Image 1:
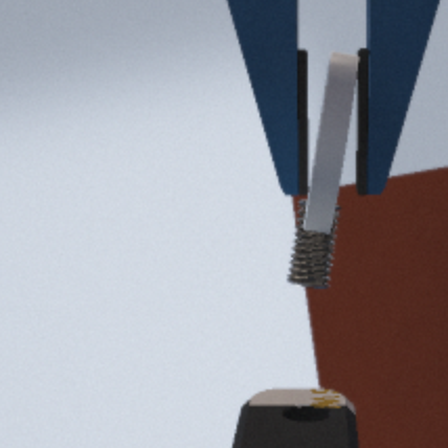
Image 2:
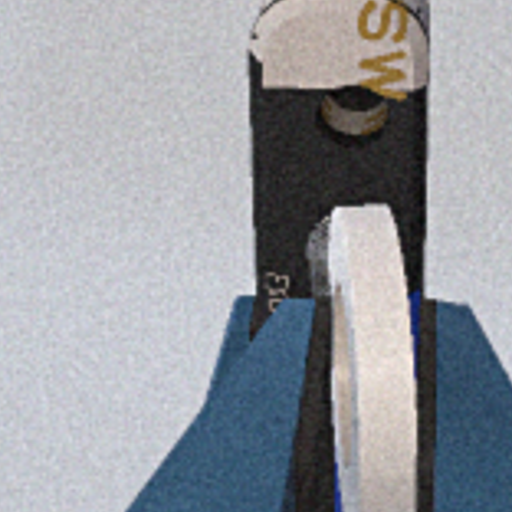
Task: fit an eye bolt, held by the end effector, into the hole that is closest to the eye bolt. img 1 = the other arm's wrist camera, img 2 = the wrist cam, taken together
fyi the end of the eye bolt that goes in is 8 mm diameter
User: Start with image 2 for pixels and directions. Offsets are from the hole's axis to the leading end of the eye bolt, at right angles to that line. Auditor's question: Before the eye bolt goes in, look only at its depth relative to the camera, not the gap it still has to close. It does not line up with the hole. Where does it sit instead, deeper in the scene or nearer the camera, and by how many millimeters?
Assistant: Deeper in the scene, 2.3 mm

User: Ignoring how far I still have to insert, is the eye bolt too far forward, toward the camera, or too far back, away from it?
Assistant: It's too far back.

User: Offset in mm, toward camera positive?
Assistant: -2.3 mm

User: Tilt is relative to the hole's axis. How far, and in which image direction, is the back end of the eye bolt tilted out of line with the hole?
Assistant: 9° to the right

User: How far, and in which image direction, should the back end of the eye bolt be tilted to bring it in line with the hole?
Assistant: 9° to the left

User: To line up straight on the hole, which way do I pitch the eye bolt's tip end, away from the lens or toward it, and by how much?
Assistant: Toward the lens, 6°

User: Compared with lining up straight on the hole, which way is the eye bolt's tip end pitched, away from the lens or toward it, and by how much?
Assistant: Away from the lens, 6°
